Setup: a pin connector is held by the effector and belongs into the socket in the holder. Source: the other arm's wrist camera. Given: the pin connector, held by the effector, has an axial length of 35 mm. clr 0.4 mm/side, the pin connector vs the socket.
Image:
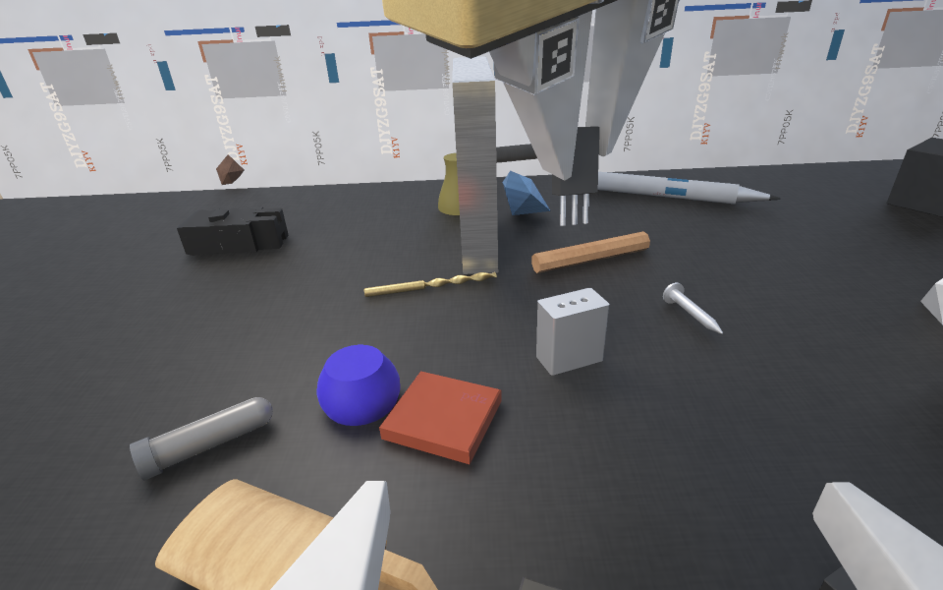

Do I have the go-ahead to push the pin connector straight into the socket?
No. Tilt the pin connector's rear end 3 degrees right and 15 degrees toward the camera, pivoting on its tip. Move the pin connector 1.6 mm right and 11.3 mm toward the camera. Then push it straight in.
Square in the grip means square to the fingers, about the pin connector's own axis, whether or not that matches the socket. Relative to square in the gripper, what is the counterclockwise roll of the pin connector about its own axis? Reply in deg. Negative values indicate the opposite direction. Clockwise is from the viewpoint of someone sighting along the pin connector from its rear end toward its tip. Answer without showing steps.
-15
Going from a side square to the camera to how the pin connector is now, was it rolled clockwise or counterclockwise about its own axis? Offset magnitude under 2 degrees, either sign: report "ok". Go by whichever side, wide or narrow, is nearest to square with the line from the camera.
counterclockwise
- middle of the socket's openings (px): (573, 302)
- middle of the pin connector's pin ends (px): (574, 224)
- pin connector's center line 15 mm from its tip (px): (575, 184)
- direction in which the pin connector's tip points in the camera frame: [0.03, 0.96, 0.27]
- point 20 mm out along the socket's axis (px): (576, 257)
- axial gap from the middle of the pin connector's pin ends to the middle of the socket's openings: 28.2 mm
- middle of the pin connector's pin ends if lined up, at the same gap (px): (577, 237)
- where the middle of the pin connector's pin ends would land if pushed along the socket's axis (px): (570, 287)
